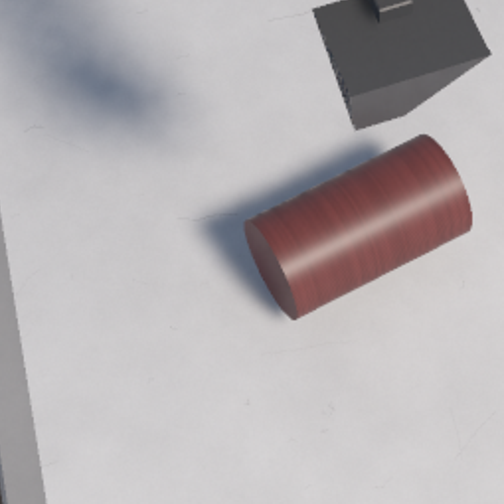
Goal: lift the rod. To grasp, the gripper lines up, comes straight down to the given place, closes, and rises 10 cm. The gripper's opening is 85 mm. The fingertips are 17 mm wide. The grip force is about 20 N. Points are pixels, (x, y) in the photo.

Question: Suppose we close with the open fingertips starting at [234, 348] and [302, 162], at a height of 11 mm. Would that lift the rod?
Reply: No
